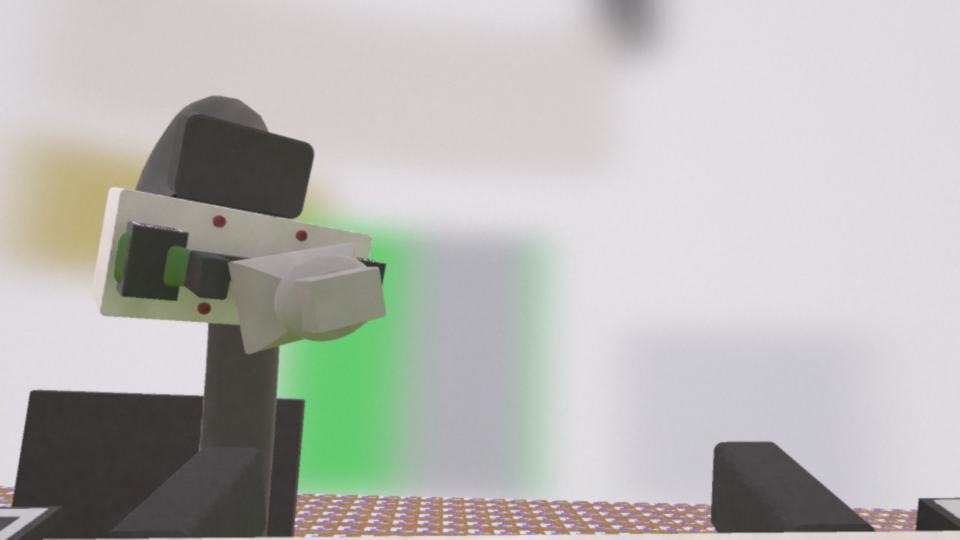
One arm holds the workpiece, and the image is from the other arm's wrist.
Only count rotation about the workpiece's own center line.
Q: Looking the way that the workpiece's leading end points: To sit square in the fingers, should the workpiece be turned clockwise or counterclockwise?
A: counterclockwise

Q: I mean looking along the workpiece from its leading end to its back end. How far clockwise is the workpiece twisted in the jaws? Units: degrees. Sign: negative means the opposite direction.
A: -18

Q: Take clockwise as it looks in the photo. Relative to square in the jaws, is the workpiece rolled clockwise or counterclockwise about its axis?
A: counterclockwise

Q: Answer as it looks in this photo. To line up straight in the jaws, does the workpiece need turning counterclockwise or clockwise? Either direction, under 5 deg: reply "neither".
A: clockwise
